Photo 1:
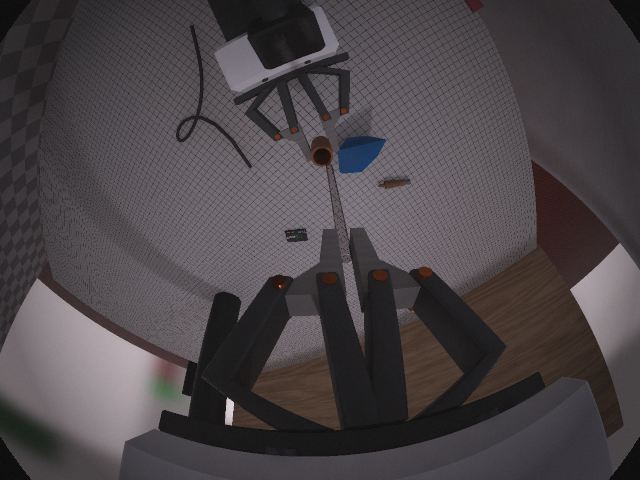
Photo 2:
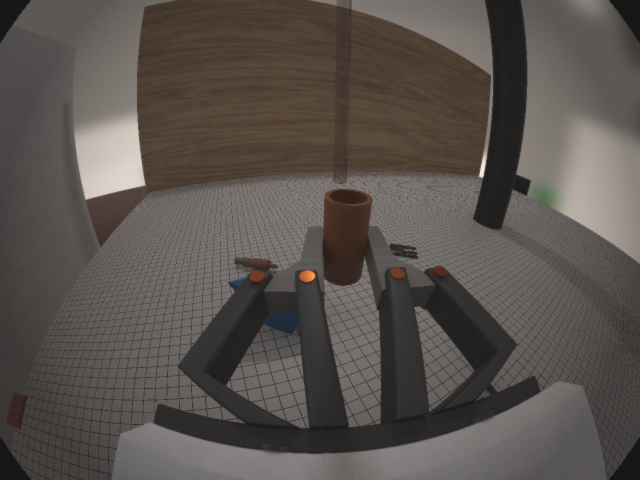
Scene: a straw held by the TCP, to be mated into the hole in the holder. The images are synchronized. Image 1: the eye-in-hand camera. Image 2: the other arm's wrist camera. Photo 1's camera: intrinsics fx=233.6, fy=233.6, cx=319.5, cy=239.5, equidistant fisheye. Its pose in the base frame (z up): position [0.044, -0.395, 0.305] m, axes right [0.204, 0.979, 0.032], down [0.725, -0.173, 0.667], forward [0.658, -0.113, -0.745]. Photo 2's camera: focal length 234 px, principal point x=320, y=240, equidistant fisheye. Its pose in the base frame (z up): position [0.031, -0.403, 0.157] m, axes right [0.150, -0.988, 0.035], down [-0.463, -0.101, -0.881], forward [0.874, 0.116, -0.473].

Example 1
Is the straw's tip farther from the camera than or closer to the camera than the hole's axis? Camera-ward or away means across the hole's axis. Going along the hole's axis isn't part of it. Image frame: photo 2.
farther
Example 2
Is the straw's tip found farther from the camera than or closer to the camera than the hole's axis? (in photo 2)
farther
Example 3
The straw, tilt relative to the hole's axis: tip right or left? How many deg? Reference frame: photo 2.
right, 0.6°
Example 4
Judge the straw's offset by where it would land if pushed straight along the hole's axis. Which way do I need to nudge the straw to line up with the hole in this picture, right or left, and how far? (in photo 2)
Right, 3.6 mm
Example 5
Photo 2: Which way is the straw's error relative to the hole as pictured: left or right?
Left
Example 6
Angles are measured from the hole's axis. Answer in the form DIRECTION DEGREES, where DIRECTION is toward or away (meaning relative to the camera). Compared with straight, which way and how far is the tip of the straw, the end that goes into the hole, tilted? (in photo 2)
away 2.1
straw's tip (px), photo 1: x=329, y=166
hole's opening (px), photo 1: x=322, y=156
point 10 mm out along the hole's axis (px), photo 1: x=322, y=160
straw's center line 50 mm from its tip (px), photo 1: x=334, y=193
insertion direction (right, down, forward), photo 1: [-0.03, -0.63, 0.78]
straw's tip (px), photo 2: x=339, y=181
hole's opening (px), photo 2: x=348, y=196
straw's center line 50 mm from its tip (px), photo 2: x=343, y=50
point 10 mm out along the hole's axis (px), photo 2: x=350, y=169
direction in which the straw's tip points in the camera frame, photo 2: [-0.01, 0.84, 0.54]
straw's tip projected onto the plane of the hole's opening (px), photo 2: x=339, y=188
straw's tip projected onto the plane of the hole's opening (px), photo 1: x=328, y=164
